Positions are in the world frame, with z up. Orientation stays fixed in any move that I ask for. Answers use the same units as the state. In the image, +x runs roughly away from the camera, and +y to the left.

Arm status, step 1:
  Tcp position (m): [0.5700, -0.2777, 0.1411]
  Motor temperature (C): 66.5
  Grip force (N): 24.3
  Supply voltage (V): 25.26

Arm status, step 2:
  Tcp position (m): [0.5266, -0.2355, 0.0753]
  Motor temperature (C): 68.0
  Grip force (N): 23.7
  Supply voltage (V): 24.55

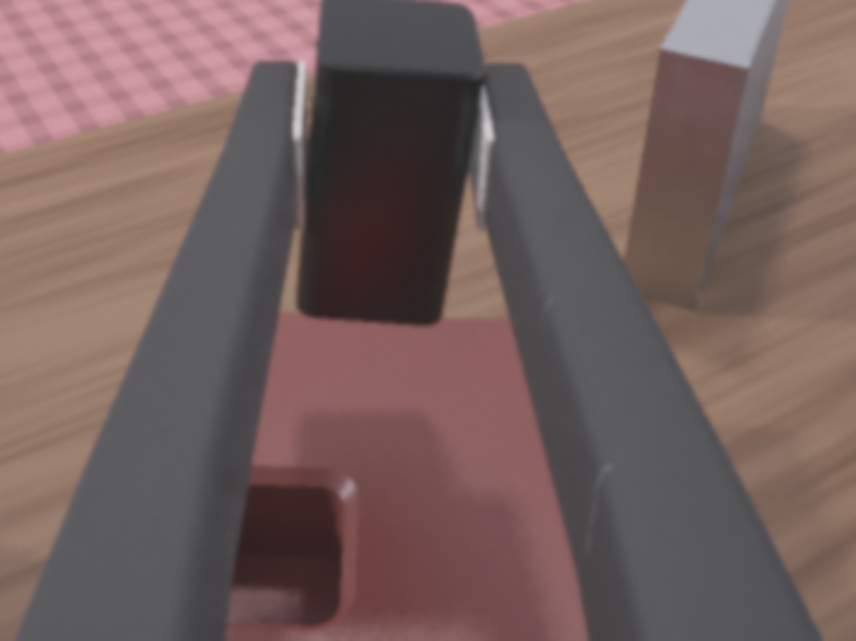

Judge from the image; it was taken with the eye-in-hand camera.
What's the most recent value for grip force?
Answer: 23.7 N
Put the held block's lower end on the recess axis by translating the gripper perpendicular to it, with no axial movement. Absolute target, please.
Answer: [0.5054, -0.2206, 0.0753]
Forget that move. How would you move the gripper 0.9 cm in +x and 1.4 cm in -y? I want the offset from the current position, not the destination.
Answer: [0.0090, -0.0140, 0.0000]
